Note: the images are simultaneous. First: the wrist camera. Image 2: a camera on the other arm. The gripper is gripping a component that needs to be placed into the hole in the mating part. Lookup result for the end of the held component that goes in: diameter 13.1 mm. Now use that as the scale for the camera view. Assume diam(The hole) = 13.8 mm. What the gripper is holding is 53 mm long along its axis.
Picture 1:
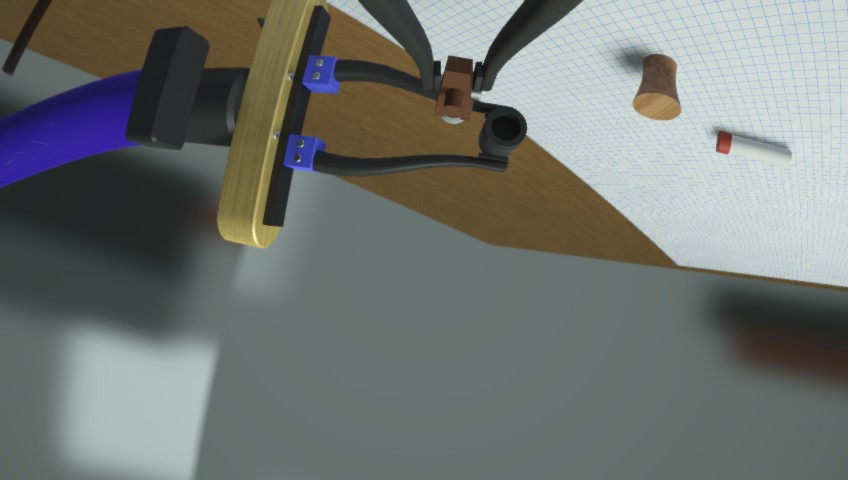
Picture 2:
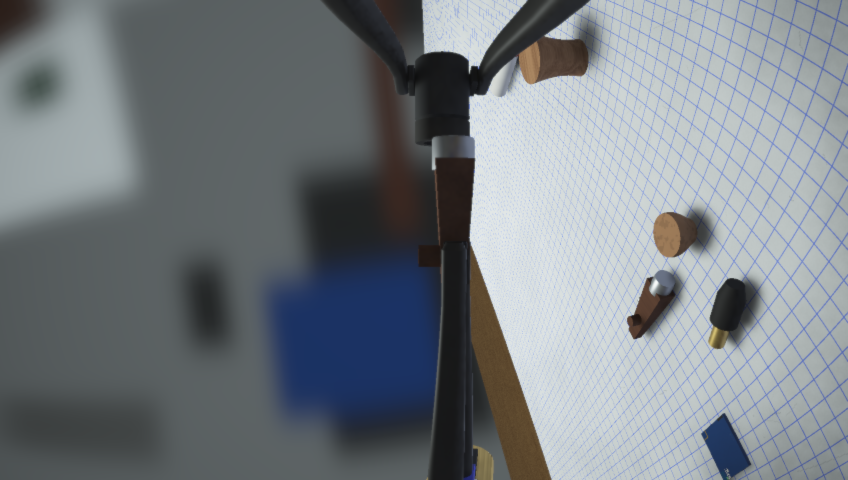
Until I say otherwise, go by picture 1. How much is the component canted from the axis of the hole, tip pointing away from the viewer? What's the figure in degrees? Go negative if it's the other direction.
0

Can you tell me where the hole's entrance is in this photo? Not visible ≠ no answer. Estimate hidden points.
(506, 126)

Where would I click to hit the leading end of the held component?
(453, 110)

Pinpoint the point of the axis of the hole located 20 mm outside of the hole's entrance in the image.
(513, 114)

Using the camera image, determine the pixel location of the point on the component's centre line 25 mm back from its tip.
(455, 92)

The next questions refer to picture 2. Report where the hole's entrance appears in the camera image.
(442, 143)

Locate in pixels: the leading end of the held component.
(453, 138)

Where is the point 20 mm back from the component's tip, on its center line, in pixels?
(453, 203)

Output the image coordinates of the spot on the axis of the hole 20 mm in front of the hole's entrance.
(442, 198)

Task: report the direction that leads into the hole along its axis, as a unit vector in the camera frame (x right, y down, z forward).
[0.00, -1.00, -0.09]

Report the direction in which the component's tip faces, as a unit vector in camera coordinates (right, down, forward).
[0.00, -1.00, -0.09]

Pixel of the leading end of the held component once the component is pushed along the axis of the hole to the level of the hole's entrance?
(453, 132)

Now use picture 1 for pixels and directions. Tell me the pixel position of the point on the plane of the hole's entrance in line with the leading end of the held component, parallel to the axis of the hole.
(453, 111)
